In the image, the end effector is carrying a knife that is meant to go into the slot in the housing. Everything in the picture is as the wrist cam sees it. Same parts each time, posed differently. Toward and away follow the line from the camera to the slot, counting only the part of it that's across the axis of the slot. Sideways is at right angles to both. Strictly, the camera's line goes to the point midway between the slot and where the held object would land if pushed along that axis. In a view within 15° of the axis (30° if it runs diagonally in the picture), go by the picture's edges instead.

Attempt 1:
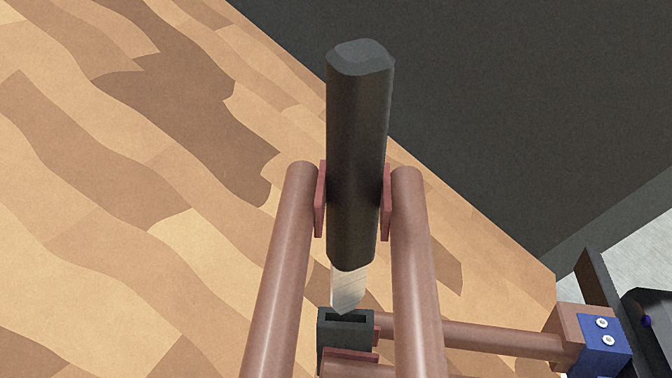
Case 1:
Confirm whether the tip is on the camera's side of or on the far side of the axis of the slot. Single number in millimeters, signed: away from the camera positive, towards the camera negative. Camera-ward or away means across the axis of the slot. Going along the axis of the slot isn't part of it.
2.5
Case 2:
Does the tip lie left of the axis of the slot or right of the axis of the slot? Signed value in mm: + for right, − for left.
0.4
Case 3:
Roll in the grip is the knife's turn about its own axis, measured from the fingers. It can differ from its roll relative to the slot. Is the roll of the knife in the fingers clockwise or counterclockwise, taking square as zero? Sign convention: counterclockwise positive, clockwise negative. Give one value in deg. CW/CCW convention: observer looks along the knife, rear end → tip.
31
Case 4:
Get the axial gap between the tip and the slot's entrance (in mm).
0.5 mm

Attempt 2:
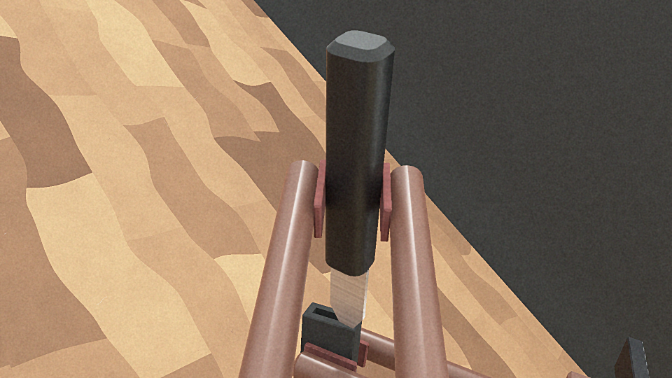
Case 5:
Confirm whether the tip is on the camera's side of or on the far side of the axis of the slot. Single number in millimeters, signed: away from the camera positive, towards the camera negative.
-6.7
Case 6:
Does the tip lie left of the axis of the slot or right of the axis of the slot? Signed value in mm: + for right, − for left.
5.5
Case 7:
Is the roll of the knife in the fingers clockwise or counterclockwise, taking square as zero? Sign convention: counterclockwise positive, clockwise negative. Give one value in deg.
-29
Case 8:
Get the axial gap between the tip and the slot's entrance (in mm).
1.9 mm

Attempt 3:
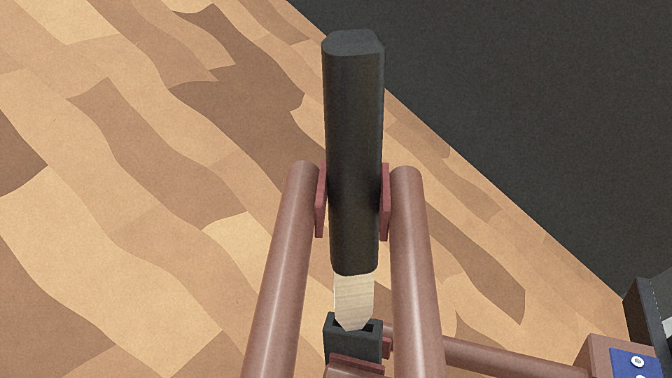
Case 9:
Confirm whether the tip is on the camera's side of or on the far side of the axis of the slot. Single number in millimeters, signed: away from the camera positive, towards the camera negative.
-4.0
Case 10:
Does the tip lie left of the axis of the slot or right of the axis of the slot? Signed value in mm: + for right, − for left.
0.4
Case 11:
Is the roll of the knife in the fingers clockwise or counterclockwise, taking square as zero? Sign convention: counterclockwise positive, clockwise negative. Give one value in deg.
13
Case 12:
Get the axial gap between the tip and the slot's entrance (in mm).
2.7 mm

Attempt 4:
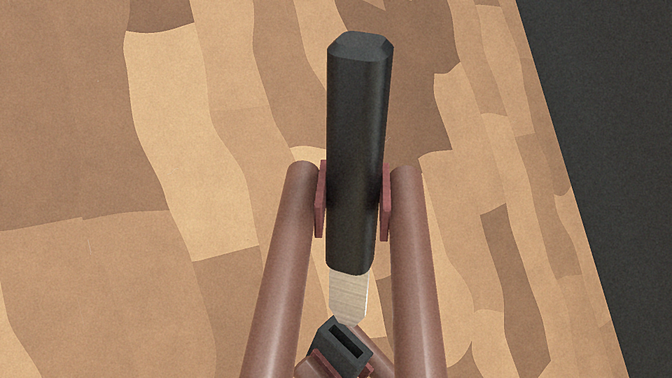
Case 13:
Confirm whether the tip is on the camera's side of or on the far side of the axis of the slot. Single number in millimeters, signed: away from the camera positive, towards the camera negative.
0.9
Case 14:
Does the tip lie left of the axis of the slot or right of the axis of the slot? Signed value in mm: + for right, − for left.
-2.7
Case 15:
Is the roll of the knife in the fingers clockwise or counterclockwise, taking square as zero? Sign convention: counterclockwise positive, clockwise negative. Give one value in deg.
-16
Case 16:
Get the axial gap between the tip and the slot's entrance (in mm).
9.6 mm

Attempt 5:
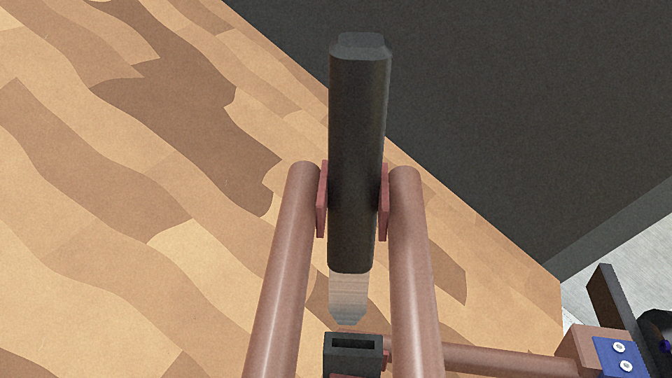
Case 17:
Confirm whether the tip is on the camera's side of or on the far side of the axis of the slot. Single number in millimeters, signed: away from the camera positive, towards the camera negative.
6.6
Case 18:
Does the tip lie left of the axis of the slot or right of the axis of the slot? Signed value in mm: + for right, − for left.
-2.8
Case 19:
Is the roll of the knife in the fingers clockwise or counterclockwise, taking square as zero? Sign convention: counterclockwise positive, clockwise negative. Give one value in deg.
1
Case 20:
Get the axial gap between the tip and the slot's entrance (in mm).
2.0 mm

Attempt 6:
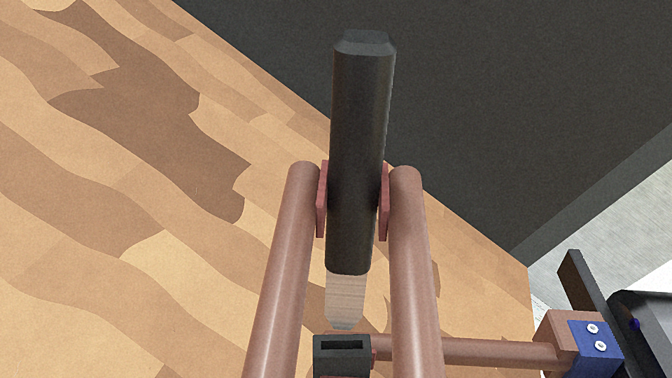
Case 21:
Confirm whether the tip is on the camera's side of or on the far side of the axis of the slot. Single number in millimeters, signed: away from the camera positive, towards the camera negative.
3.4
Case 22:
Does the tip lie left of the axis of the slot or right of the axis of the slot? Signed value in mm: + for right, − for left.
-0.2
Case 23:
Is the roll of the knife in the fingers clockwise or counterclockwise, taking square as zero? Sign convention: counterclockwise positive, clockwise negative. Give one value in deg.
0
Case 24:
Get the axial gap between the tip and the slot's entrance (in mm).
4.8 mm

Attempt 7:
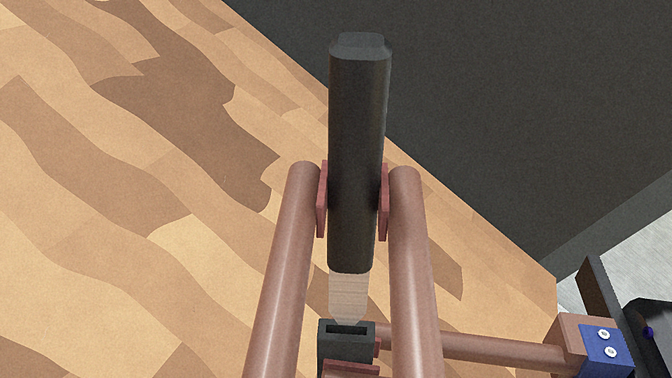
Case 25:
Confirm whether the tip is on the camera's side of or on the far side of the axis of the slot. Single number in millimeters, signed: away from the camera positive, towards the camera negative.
0.0
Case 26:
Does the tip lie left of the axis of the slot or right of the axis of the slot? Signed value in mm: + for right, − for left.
0.0
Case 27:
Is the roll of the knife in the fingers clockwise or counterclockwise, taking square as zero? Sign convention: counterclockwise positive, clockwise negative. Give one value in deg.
0
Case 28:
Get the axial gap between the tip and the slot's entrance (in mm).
3.4 mm

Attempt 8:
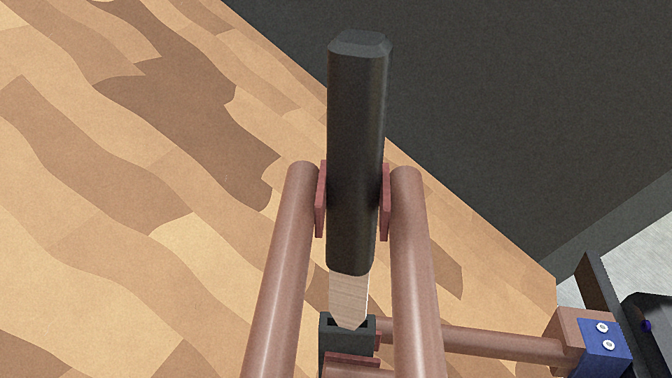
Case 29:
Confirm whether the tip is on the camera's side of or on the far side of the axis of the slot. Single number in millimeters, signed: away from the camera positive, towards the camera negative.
-4.6
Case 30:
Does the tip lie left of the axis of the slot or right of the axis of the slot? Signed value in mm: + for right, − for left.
-0.2
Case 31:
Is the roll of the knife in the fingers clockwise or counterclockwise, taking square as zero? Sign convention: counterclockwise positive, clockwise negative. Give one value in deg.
-15
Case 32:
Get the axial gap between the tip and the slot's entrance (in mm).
3.1 mm
